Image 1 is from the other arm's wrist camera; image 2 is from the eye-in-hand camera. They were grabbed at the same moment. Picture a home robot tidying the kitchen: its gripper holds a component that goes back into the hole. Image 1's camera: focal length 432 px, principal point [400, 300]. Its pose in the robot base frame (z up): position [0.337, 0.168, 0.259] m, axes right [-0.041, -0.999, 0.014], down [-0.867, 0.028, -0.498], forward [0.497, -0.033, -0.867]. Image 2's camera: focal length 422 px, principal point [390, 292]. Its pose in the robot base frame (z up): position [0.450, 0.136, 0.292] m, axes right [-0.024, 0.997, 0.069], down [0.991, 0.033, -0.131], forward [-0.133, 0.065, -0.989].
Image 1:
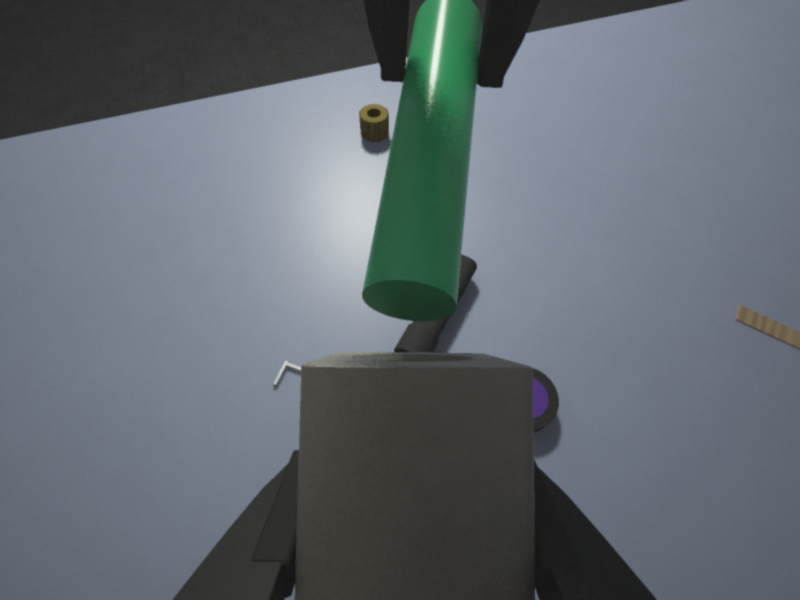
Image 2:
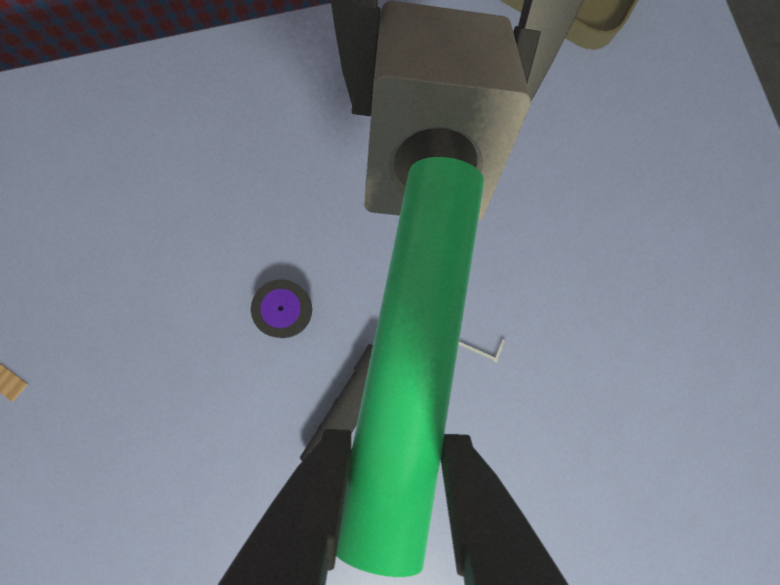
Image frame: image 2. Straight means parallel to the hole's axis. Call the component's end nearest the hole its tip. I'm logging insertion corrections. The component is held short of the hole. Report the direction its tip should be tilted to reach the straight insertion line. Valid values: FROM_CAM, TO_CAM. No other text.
FROM_CAM
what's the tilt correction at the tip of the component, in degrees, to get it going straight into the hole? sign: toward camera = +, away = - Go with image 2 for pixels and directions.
-18.5°
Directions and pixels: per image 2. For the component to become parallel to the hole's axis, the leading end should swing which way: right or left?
Left
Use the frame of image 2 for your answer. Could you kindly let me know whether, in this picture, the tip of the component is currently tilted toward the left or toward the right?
The tip is tilted toward the right.
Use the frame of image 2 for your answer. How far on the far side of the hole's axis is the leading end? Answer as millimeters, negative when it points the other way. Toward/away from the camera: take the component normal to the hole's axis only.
-7.6
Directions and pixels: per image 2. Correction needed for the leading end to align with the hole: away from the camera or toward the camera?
Away
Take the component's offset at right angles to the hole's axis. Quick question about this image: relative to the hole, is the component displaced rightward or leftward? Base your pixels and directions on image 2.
It's displaced rightward.
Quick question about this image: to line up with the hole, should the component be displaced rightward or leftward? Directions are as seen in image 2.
It should be displaced leftward.
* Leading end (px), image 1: [408, 302]
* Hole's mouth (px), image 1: [413, 357]
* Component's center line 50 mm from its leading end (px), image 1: [429, 158]
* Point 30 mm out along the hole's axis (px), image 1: [414, 251]
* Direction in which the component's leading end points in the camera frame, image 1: [-0.14, 0.90, -0.42]
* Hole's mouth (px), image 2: [435, 167]
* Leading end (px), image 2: [445, 178]
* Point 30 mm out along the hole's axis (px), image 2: [437, 228]
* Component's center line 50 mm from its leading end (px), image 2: [419, 324]
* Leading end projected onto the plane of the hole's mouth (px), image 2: [444, 149]
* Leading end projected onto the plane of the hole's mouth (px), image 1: [408, 358]
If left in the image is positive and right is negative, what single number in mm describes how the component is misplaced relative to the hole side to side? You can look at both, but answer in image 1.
+1.4 mm
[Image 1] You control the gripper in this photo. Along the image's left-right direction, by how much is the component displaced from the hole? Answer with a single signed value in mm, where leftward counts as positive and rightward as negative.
+1.4 mm
